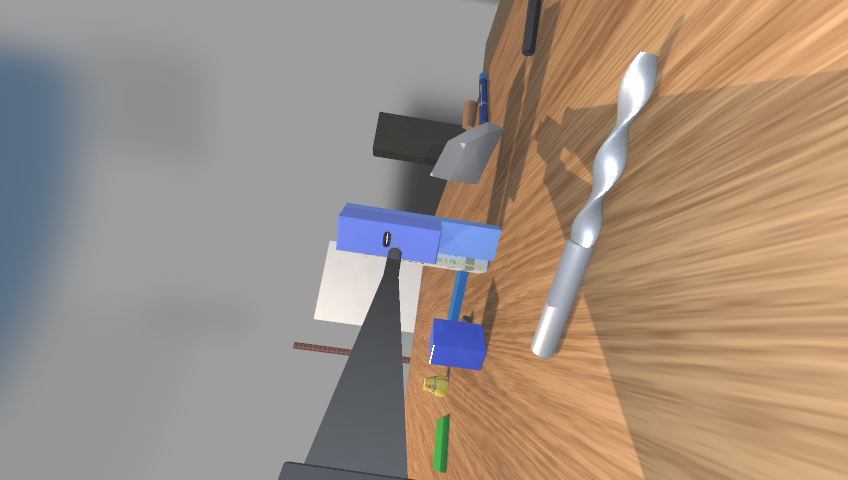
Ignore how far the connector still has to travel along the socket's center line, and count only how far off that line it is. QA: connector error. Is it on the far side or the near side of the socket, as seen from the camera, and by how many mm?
Far side, 1.3 mm
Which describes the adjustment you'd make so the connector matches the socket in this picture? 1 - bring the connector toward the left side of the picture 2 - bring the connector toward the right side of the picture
1
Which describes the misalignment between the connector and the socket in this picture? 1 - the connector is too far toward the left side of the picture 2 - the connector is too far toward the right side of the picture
2
